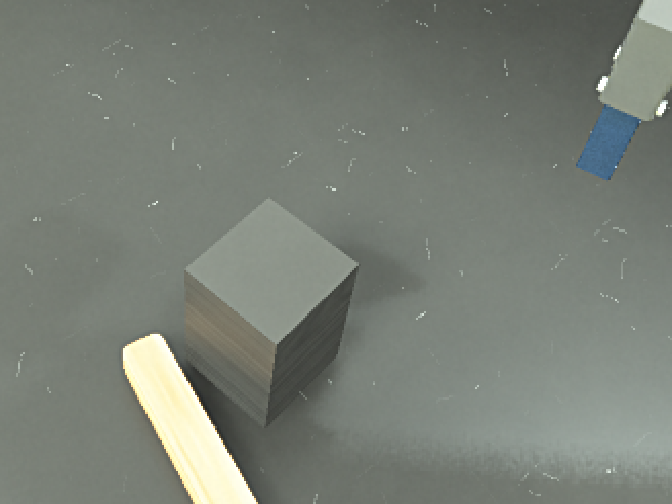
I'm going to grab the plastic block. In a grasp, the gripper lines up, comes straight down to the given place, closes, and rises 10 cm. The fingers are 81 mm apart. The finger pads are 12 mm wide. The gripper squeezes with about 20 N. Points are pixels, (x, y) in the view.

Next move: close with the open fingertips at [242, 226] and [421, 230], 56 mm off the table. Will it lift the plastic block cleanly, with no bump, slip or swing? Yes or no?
No
